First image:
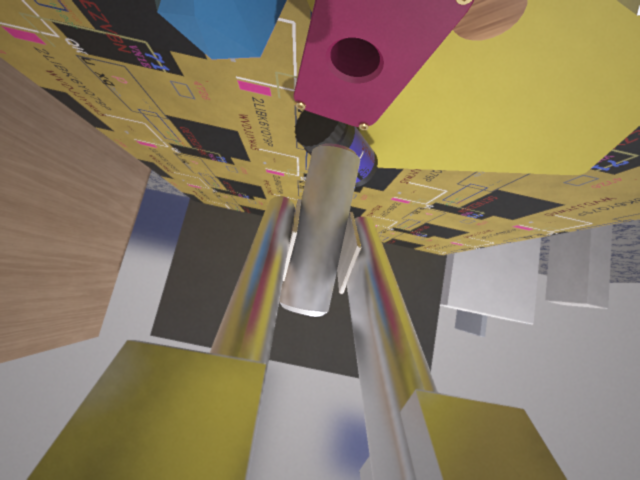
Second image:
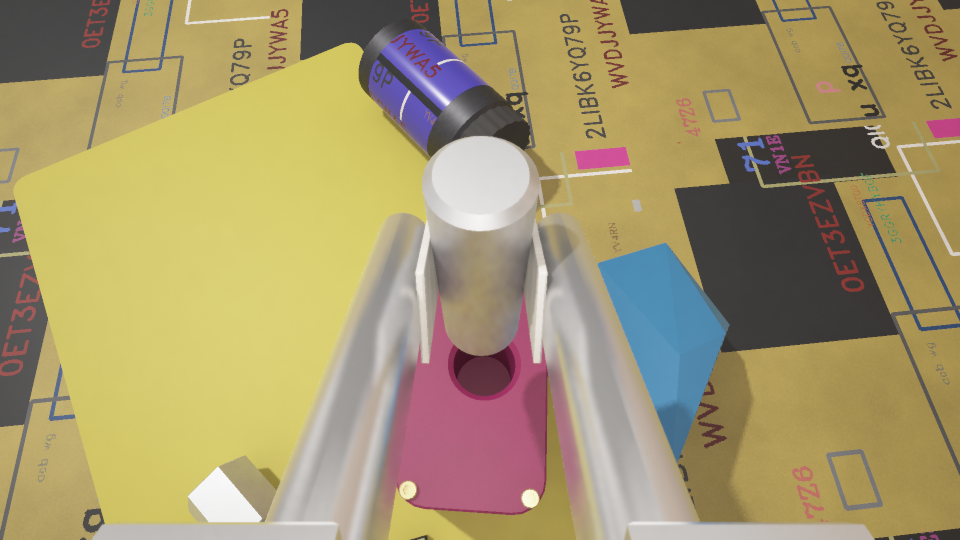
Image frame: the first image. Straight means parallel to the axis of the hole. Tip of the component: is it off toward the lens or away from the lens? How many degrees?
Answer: Toward the lens, 5°
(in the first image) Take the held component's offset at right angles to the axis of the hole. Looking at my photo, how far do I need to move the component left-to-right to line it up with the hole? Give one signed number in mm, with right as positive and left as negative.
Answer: -1 mm
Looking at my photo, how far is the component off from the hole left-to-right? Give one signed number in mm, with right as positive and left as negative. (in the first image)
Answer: +1 mm
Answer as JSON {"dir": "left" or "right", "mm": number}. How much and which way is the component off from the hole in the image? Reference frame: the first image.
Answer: {"dir": "right", "mm": 1}
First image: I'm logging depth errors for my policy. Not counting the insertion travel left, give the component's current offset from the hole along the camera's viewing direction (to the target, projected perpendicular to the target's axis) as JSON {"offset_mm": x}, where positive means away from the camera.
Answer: {"offset_mm": 2}
